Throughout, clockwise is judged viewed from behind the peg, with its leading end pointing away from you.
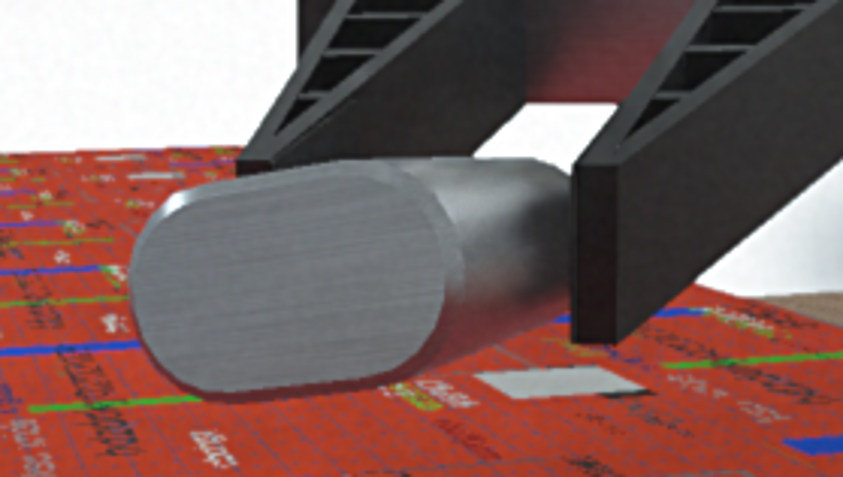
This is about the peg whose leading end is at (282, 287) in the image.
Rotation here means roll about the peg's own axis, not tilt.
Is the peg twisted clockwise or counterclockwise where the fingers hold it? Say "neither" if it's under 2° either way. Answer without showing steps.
clockwise

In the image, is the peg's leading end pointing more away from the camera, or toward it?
toward

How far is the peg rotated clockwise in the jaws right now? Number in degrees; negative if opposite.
9
